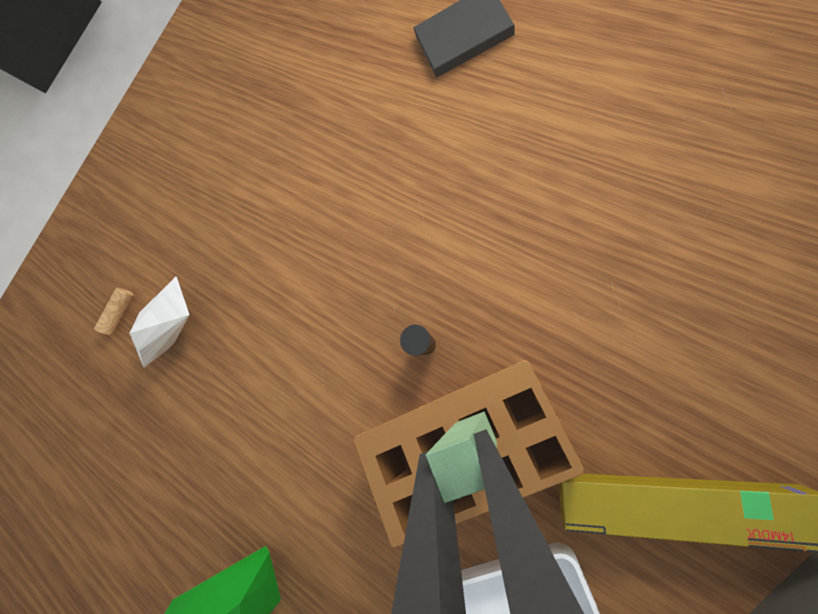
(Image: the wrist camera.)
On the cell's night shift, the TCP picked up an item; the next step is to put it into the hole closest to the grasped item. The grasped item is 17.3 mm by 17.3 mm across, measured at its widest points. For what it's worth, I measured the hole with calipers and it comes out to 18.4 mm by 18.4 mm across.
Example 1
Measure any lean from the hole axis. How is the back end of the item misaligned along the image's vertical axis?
Tilted down
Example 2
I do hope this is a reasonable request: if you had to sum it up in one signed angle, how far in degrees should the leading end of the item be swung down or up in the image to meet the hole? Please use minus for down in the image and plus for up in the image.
-3°
